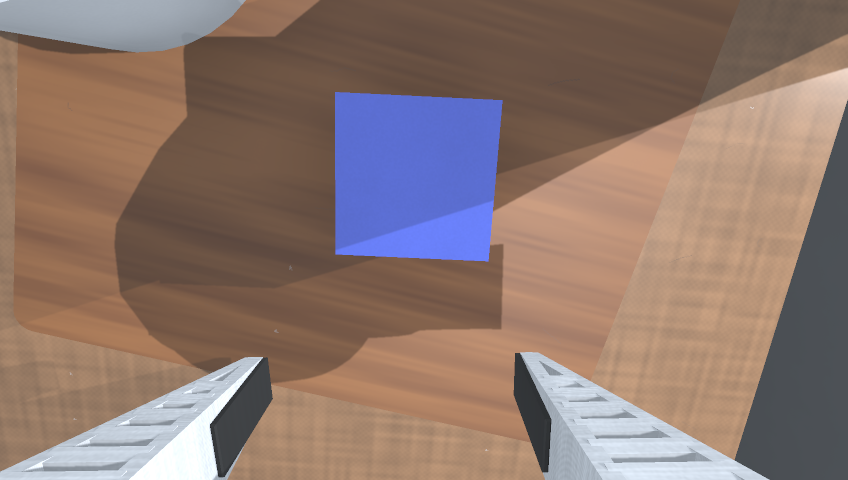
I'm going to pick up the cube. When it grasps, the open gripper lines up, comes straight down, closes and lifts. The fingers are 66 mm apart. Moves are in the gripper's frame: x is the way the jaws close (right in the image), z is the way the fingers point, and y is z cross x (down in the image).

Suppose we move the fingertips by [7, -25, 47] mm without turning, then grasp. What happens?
It's held firmly, and lifts cleanly.

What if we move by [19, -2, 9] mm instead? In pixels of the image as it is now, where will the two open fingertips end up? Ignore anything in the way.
[347, 350] and [572, 347]

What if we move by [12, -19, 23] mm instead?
[328, 281] and [536, 277]

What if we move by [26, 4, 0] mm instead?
[365, 390] and [607, 386]

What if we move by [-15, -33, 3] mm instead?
[203, 257] and [458, 253]

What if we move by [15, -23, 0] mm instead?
[319, 298] and [575, 293]

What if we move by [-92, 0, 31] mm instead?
[45, 331] and [232, 328]

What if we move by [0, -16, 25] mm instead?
[296, 290] and [497, 286]
